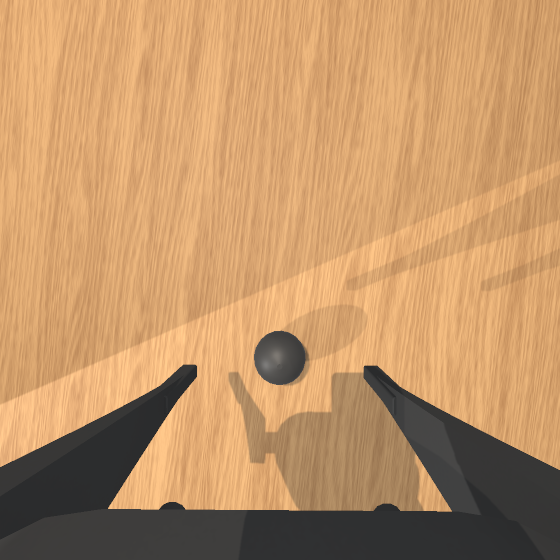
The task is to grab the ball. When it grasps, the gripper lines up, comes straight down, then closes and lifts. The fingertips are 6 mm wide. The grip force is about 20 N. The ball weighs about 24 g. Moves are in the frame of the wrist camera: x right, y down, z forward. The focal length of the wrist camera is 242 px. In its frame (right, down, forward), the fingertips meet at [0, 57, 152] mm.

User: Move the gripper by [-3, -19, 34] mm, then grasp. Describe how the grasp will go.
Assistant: The fingers miss it, and close on air.
